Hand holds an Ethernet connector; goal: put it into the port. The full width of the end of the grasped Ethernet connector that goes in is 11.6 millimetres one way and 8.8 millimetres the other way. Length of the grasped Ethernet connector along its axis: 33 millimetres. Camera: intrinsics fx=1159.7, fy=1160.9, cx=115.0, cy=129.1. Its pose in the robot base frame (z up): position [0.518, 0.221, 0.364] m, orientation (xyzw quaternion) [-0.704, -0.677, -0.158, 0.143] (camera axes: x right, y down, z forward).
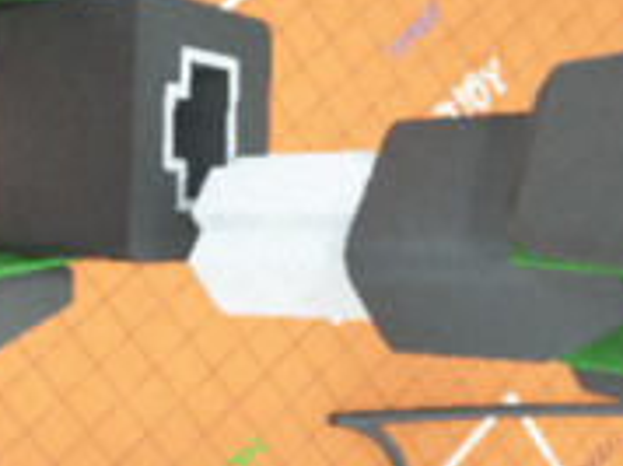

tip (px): [227, 233]
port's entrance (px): [207, 132]
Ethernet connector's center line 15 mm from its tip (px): [391, 234]
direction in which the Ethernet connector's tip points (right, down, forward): [-0.79, 0.05, 0.61]
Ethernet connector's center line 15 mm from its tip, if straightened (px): [393, 242]
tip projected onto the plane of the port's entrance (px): [207, 232]
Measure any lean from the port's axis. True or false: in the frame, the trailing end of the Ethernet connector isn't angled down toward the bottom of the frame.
True
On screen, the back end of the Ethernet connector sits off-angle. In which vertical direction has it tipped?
Up
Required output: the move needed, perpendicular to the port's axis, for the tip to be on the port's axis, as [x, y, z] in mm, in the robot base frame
[-8.7, 0.5, -0.3]
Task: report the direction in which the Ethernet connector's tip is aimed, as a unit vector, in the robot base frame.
[0.05, -0.47, -0.88]
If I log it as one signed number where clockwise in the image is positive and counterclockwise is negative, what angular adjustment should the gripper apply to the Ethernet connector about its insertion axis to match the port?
-40°
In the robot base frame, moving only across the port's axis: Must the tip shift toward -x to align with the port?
yes
